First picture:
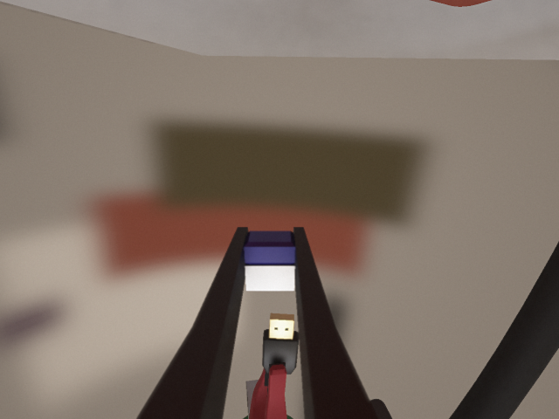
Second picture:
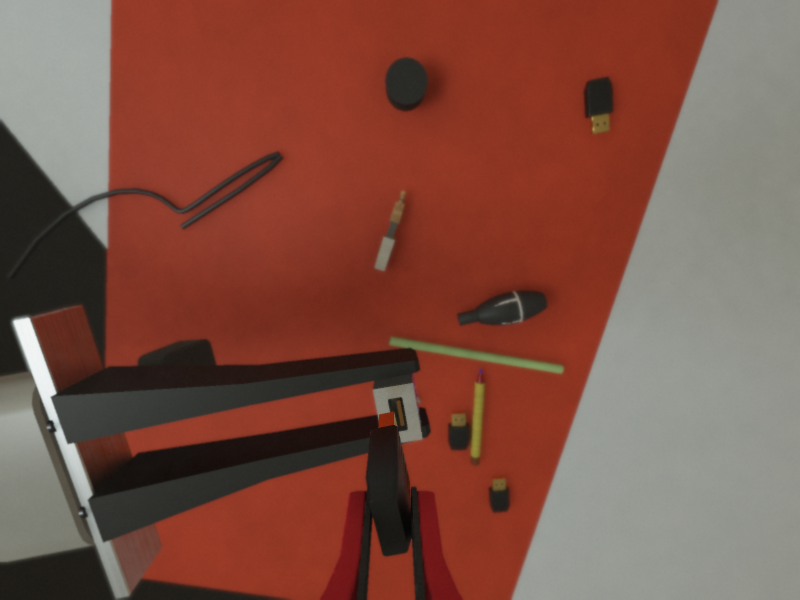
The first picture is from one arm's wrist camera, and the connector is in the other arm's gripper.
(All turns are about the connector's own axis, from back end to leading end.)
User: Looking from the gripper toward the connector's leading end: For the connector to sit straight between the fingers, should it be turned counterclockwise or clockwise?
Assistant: Clockwise

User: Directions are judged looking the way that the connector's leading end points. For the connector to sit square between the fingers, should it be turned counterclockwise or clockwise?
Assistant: Clockwise

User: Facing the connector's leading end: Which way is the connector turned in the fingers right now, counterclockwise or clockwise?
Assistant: Clockwise

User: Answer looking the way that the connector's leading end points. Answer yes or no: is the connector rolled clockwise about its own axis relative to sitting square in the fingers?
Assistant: No

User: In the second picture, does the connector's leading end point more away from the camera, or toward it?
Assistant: Away
